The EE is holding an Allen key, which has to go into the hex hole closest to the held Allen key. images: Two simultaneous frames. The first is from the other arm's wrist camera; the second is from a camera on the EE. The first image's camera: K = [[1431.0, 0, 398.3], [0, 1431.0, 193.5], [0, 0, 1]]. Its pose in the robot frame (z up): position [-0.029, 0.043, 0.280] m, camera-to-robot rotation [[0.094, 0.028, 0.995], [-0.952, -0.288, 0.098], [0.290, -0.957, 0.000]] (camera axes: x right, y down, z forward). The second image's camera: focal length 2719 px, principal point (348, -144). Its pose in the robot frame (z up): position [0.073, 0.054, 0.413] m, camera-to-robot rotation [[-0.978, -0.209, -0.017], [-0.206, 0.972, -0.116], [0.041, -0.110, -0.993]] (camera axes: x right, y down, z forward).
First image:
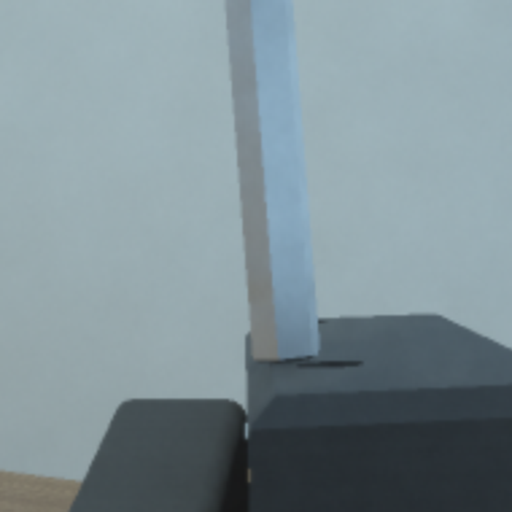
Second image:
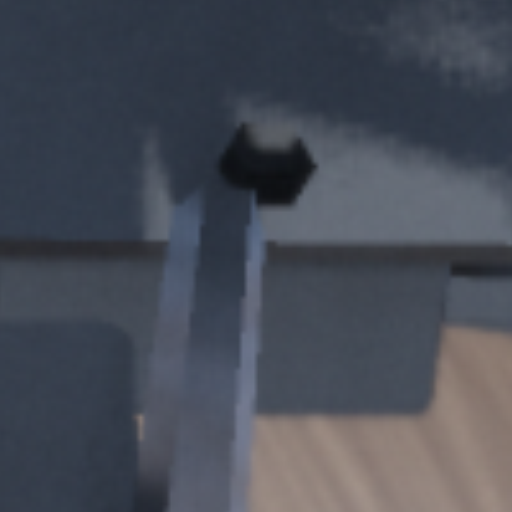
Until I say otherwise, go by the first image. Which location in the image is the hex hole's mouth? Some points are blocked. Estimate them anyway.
(330, 364)

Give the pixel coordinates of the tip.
(287, 359)

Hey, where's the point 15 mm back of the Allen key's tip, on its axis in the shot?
(270, 150)

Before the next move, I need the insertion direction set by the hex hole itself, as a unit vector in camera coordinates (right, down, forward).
[0.03, 1.00, -0.02]

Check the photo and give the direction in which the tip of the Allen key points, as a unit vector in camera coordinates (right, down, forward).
[0.08, 1.00, 0.01]

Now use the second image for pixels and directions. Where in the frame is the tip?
(218, 220)

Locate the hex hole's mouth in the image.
(266, 166)

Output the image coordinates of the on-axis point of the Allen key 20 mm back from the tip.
(201, 387)

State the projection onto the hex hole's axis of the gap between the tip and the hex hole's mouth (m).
0.0003

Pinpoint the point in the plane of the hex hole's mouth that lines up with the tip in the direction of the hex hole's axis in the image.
(218, 218)

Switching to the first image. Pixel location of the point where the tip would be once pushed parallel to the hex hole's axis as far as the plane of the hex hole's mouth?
(287, 362)

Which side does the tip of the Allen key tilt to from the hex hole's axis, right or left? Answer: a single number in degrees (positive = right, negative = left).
+3

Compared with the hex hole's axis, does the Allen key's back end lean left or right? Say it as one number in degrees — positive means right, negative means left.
-3

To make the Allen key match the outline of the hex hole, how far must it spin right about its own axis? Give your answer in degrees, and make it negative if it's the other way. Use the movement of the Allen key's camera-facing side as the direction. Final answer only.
+15

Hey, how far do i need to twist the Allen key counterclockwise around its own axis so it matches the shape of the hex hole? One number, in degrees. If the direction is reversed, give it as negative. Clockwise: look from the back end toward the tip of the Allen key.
+15

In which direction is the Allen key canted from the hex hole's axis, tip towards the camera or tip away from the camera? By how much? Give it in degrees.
1° away

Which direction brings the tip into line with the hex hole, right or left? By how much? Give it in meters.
0.0031 m right

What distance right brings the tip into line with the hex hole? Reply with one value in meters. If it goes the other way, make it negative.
+0.0031

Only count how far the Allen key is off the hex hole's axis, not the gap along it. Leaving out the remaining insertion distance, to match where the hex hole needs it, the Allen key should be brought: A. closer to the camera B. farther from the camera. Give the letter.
A

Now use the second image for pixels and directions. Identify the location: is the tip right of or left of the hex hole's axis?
Left

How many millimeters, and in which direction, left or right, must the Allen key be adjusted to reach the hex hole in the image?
2.1 mm, right
